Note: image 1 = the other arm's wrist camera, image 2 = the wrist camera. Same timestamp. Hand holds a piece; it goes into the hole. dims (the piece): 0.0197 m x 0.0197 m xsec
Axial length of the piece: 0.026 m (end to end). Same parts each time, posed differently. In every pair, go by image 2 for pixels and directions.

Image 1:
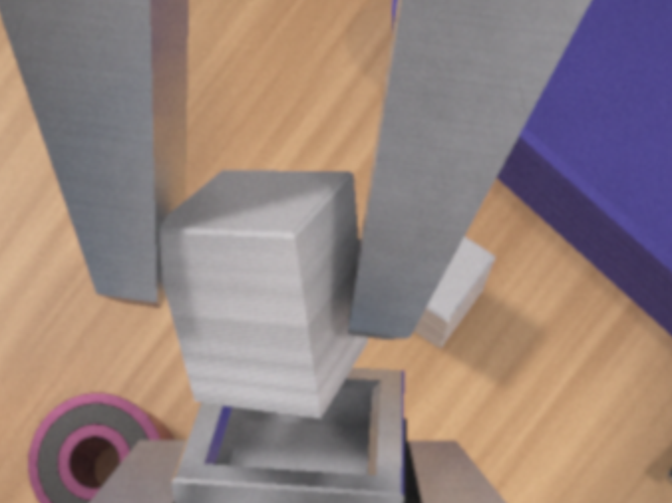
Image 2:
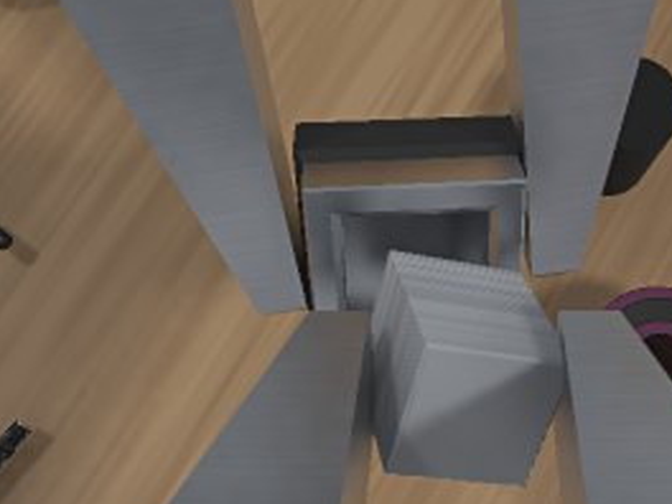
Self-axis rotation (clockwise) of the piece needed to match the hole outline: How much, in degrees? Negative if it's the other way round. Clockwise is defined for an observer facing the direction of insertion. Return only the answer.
-16.8

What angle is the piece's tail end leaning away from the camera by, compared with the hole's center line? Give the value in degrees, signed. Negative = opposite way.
-0.2
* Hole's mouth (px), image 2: (417, 284)
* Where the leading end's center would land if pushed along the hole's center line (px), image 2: (433, 298)
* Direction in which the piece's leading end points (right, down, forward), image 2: [-0.21, -0.56, 0.80]
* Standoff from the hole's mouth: 6.1 mm

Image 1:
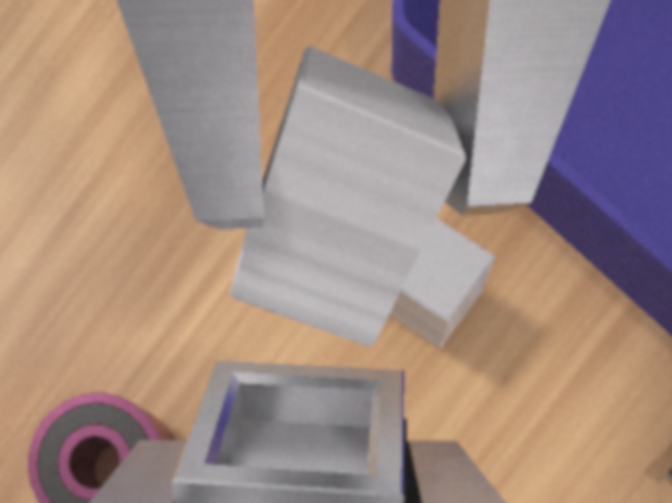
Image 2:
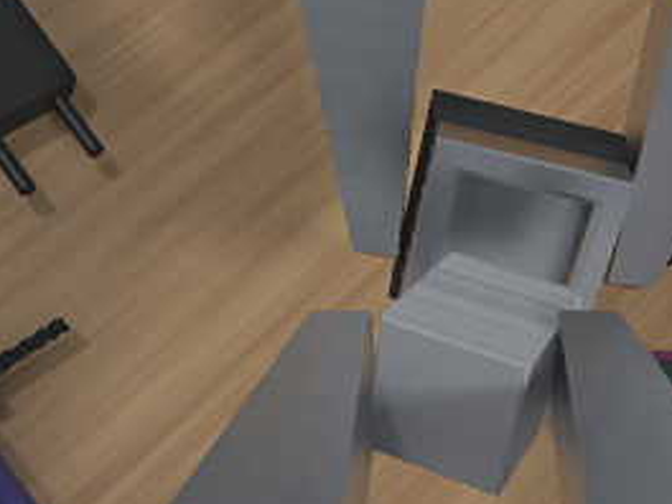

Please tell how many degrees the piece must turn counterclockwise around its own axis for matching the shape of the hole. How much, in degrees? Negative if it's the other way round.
-3.4

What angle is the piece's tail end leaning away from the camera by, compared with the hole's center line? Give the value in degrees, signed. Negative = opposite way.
-5.8
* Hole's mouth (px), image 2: (510, 255)
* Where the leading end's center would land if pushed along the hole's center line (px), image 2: (500, 277)
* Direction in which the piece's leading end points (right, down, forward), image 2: [0.36, -0.44, 0.82]
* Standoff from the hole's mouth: 18.9 mm

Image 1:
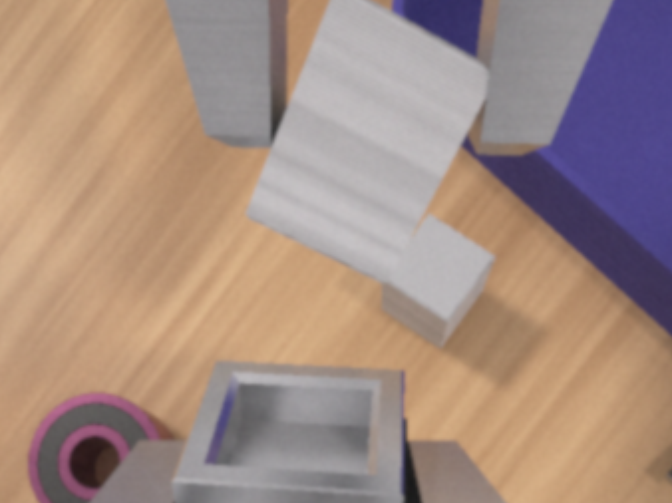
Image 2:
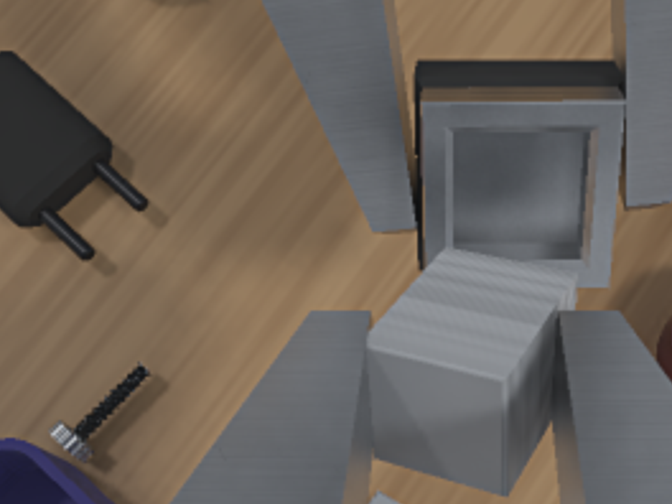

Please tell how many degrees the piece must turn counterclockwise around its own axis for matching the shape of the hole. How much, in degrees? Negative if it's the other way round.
0.0

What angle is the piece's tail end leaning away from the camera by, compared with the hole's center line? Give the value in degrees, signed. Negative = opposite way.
4.3
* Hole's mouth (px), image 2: (519, 200)
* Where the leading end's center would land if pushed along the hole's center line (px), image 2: (504, 249)
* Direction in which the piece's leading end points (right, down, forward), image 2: [0.42, -0.58, 0.70]
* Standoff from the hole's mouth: 25.5 mm

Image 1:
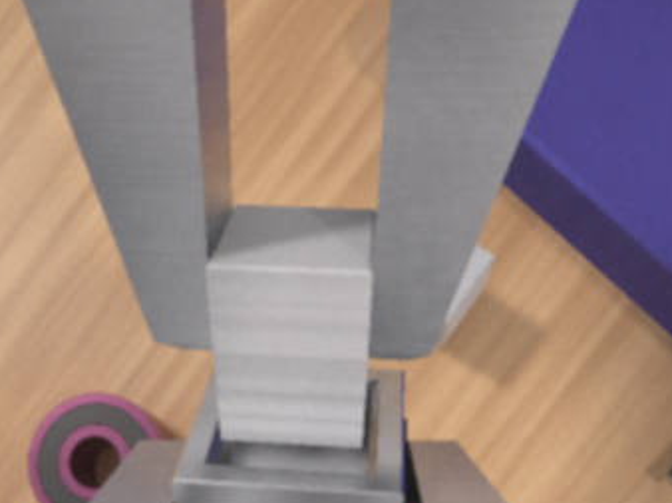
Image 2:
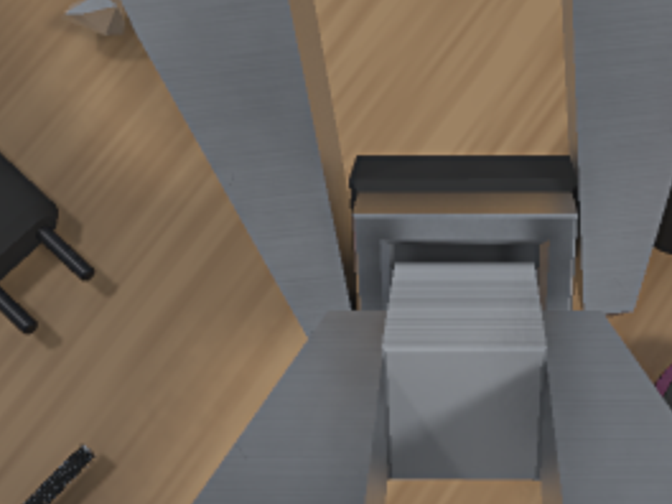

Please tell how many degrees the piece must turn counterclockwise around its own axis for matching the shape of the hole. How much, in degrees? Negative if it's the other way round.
0.0

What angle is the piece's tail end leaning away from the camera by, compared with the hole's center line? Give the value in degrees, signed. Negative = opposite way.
0.0
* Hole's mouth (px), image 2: (464, 316)
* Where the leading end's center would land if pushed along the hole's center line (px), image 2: (464, 316)
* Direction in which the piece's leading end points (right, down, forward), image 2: [0.02, -0.52, 0.85]
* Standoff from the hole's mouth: 2.4 mm

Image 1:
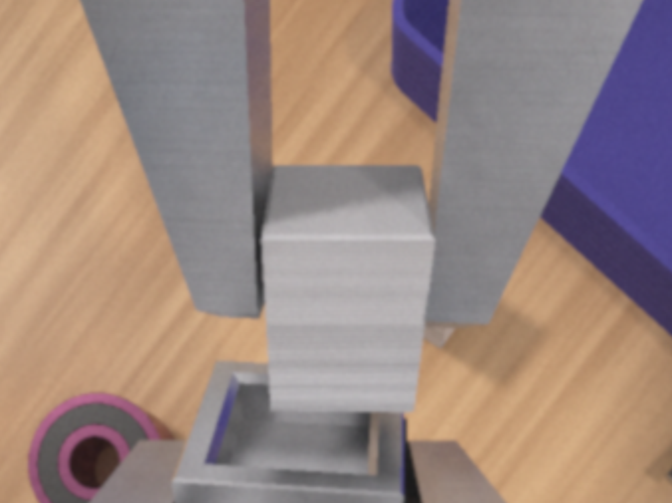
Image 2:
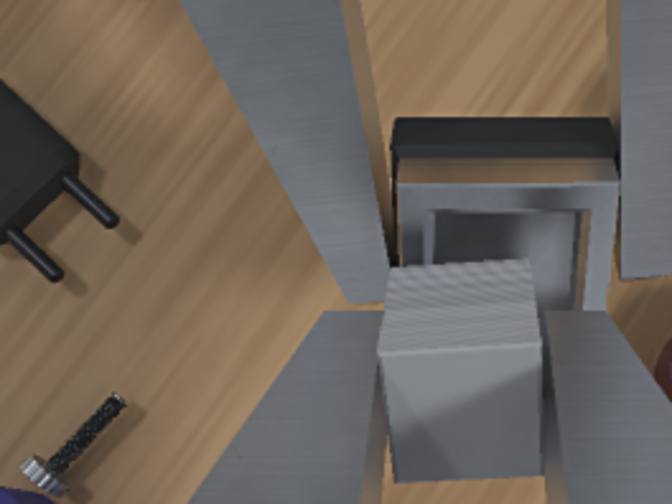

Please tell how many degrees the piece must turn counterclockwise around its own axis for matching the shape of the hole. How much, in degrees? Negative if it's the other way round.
-4.1

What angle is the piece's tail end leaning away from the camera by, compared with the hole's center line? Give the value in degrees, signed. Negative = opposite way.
-4.7
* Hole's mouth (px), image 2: (504, 282)
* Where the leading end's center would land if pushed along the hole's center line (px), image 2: (464, 299)
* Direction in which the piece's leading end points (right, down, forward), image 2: [0.02, -0.52, 0.85]
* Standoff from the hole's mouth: 7.0 mm
